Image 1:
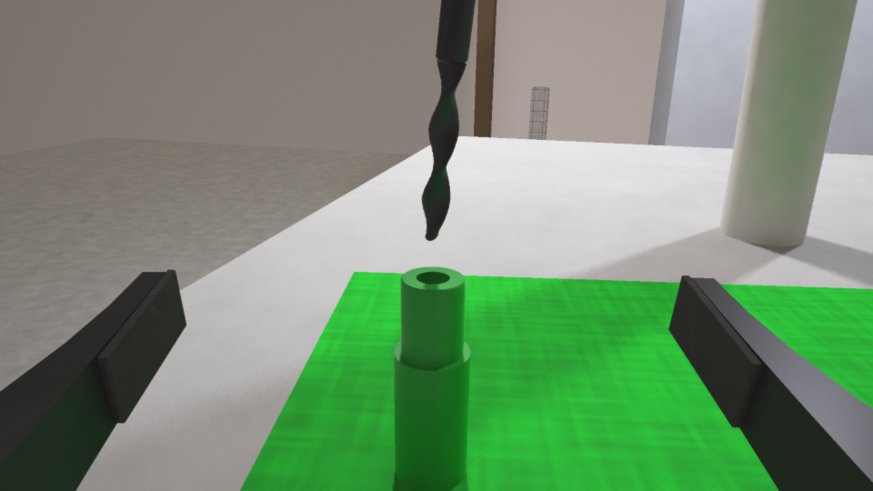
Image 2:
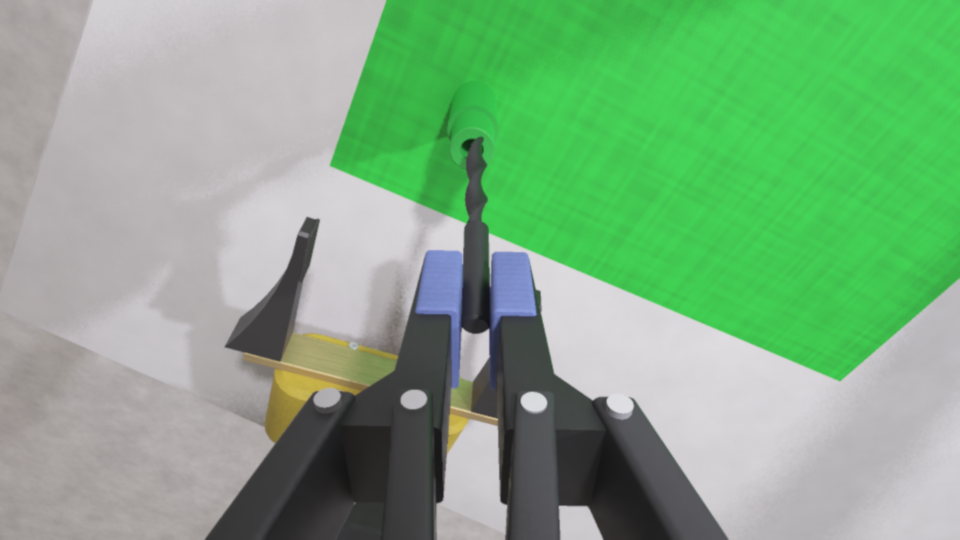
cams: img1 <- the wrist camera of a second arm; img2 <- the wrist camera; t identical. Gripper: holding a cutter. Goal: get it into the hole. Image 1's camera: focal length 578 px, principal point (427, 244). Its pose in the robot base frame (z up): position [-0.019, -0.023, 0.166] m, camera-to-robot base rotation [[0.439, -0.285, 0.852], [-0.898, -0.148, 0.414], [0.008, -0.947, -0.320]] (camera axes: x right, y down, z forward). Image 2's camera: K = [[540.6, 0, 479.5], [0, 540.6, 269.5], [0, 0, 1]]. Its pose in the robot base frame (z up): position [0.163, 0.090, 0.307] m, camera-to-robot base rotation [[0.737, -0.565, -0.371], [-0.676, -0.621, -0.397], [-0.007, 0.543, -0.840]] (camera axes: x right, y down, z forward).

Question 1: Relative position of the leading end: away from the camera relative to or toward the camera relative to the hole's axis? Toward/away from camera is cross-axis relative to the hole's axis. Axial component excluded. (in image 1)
away
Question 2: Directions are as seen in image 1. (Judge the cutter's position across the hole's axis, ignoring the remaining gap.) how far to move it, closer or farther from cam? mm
closer, 6 mm
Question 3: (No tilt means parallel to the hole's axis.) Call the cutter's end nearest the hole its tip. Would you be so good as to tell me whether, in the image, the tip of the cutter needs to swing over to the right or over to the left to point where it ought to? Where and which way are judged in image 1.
It needs to swing 5° over to the right.
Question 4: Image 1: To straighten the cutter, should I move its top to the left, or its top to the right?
Top to the left
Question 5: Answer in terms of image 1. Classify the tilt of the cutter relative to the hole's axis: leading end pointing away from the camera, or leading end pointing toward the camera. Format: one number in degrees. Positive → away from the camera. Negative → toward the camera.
11
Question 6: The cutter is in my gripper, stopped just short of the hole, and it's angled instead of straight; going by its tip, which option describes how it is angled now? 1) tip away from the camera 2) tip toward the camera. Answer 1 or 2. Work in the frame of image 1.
1
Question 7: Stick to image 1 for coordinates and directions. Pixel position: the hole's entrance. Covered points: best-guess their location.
(433, 277)
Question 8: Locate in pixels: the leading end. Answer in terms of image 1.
(432, 234)
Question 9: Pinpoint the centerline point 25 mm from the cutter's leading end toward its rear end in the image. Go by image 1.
(441, 147)
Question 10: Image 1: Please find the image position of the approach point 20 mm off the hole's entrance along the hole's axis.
(433, 205)
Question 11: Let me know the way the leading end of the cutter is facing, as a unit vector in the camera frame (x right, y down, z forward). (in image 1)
[-0.09, 0.86, 0.50]
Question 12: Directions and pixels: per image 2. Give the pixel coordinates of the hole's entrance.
(472, 149)
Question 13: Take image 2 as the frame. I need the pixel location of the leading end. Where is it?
(476, 144)
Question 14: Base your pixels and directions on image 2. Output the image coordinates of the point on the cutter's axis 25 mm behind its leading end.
(476, 186)
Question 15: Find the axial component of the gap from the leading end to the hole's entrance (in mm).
10
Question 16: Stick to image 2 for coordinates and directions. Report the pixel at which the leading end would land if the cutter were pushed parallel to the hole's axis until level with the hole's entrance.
(477, 134)
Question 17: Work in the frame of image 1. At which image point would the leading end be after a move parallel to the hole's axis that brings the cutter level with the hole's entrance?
(431, 269)
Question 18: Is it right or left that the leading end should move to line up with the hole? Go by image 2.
left
